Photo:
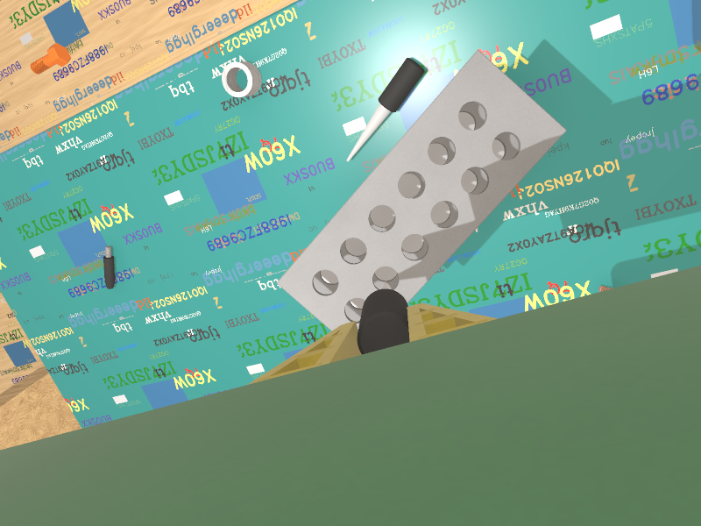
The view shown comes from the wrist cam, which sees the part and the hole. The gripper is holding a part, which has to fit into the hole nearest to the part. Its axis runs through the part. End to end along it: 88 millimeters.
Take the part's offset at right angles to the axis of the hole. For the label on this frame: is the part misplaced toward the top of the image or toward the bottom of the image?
Bottom

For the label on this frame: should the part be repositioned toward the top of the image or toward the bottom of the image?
Top
